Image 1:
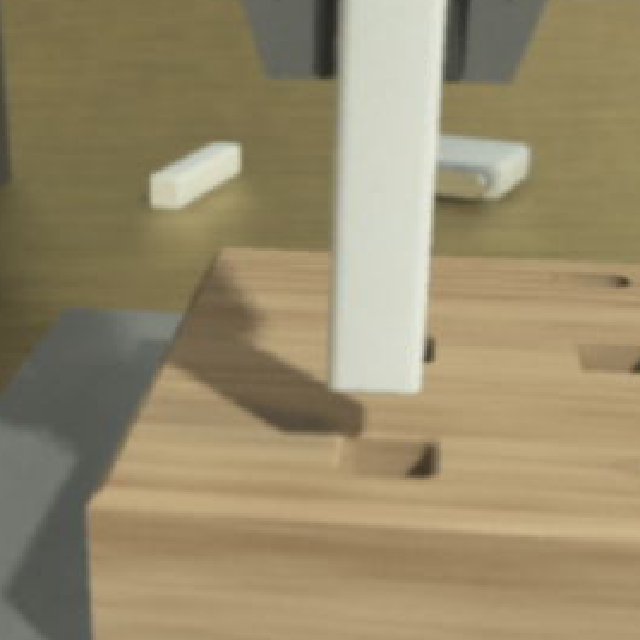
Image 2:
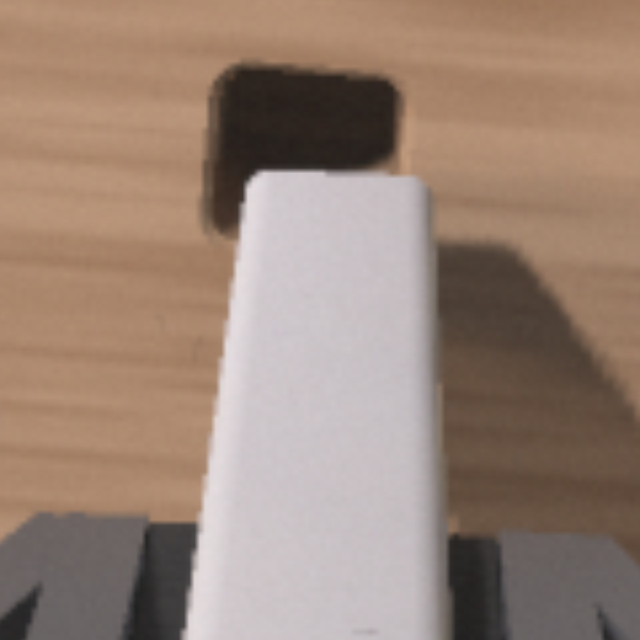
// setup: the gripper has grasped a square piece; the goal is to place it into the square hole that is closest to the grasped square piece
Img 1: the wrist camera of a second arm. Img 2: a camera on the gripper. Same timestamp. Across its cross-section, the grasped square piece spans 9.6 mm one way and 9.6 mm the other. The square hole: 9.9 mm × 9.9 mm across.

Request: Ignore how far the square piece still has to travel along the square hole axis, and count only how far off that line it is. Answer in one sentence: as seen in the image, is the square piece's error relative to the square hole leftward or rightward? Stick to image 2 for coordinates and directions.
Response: Its error is rightward.
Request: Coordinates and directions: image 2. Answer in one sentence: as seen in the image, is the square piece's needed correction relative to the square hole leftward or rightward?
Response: Its needed correction is leftward.
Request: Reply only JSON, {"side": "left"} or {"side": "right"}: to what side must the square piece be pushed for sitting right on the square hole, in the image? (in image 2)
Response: {"side": "left"}
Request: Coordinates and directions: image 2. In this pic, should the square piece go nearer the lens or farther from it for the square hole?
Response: Nearer
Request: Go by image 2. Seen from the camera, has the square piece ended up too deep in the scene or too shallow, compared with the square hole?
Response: Too deep
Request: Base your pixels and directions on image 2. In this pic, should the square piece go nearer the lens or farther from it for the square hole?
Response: Nearer
